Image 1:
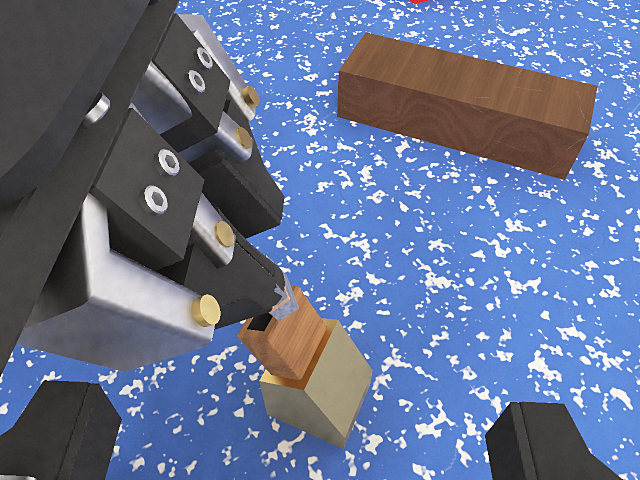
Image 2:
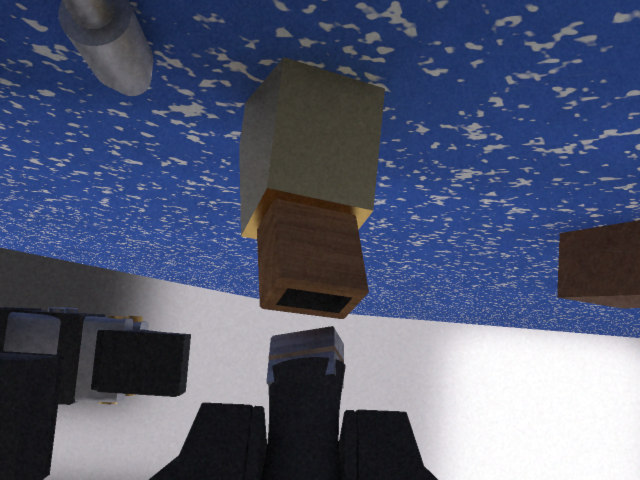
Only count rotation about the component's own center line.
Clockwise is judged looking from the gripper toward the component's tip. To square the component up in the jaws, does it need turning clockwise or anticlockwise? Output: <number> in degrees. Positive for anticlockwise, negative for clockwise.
-21
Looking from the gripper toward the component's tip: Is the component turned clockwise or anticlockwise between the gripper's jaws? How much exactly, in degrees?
21° anticlockwise
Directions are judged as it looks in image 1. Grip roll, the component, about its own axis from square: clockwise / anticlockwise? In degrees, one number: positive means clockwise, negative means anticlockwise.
-21
